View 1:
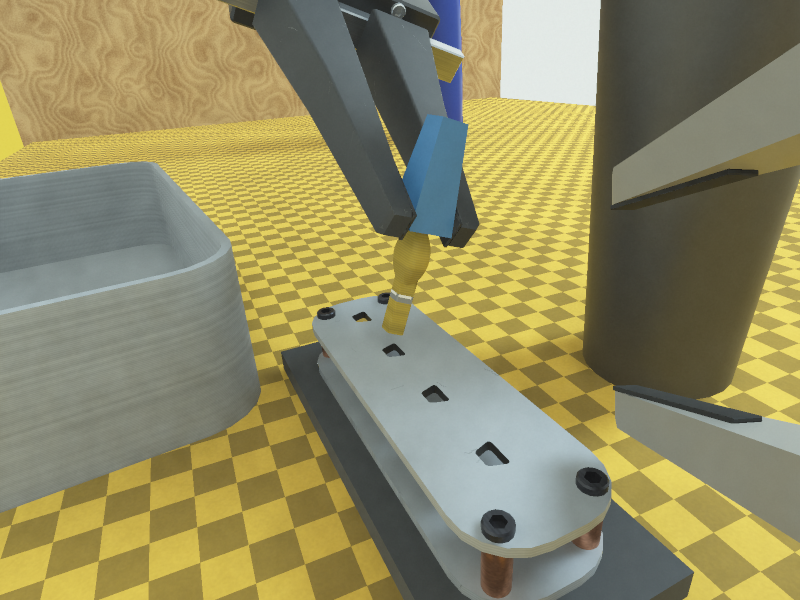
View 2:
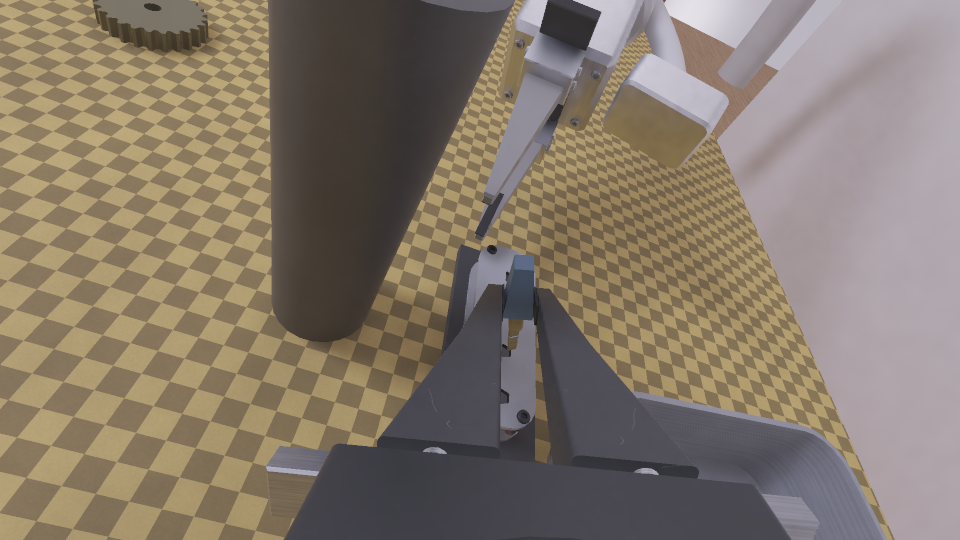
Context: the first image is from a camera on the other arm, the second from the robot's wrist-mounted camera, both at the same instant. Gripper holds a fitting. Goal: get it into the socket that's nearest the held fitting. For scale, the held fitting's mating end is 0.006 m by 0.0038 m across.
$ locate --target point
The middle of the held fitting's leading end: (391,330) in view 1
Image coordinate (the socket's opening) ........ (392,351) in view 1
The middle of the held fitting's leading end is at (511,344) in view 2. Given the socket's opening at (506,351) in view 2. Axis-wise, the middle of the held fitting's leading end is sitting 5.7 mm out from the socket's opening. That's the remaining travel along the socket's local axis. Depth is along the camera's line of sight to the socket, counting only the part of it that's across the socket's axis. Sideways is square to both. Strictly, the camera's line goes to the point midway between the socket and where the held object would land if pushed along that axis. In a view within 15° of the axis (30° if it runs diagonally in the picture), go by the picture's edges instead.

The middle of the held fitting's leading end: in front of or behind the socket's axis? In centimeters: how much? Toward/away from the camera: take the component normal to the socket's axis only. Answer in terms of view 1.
behind, 0.01 cm
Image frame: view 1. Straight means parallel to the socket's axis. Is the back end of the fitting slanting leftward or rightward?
It slants rightward.
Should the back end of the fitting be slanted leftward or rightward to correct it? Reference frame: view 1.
It should be slanted leftward.
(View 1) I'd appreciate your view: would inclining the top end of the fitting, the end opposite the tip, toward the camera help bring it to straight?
Yes
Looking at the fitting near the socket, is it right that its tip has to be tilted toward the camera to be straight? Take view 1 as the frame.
No
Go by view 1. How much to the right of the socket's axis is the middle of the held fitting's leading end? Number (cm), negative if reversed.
0.00
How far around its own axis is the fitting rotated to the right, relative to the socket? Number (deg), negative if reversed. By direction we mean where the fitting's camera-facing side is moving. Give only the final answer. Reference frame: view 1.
1
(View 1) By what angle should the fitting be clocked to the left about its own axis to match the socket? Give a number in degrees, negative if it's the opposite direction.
1
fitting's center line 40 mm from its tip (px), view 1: (436,162)
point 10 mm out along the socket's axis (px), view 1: (390,314)
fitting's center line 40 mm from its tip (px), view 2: (521,280)
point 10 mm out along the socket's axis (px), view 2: (516,339)
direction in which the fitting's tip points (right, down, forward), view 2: [-0.03, 0.68, 0.73]
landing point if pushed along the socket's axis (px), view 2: (506,351)
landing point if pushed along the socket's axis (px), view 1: (392,350)
